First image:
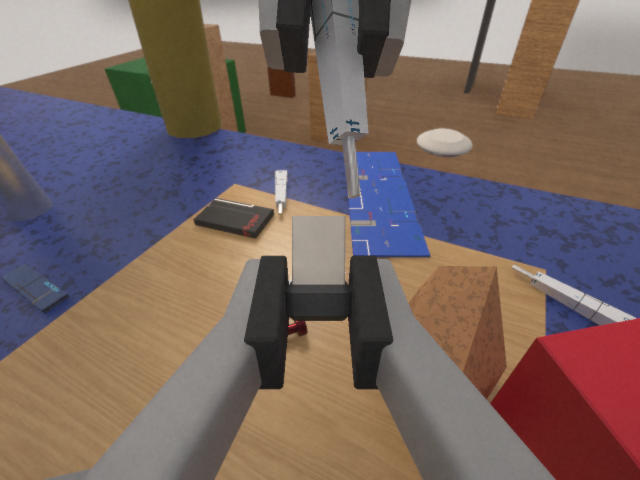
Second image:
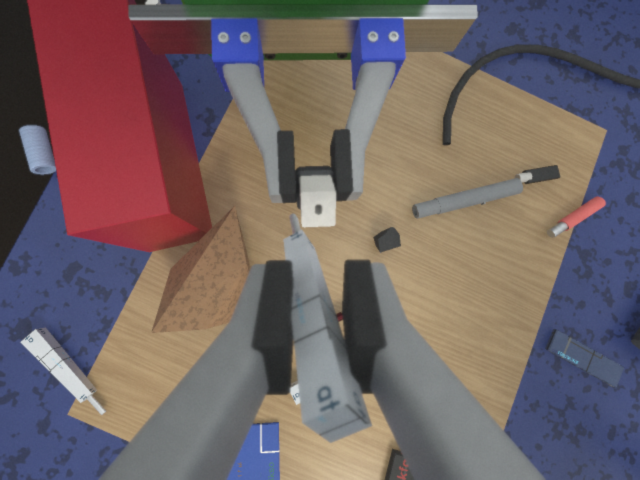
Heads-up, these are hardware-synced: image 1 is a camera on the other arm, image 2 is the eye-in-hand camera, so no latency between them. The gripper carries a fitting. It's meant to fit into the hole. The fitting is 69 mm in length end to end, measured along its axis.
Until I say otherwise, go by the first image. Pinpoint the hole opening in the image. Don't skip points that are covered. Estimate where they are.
(318, 217)

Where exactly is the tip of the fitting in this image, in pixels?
(354, 196)

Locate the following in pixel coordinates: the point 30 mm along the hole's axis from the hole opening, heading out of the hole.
(318, 92)

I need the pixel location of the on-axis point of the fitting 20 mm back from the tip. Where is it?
(345, 117)

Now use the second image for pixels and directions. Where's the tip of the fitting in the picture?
(293, 217)

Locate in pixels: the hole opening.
(318, 209)

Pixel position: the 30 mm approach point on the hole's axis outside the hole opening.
(326, 256)

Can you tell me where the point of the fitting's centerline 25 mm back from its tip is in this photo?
(304, 265)

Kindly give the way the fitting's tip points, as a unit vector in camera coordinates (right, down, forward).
[-0.18, -0.60, 0.78]

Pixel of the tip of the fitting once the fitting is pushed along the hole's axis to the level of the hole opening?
(293, 211)

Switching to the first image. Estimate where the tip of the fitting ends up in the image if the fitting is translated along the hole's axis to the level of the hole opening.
(354, 217)

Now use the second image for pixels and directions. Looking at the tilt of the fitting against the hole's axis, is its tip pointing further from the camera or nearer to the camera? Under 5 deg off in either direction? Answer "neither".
Nearer

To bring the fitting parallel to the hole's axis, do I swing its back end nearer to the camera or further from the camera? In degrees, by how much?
6 deg nearer

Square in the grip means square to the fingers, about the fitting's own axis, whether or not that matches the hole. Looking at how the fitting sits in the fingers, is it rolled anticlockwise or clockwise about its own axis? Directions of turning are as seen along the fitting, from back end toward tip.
Anticlockwise

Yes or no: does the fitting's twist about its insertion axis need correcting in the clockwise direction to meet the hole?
Yes

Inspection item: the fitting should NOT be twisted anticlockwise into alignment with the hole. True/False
True

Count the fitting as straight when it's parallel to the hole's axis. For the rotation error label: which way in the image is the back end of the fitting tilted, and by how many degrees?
Right, 6°

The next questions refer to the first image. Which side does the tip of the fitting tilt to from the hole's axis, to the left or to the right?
Right

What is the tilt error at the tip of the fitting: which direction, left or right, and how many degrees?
Right, 6°
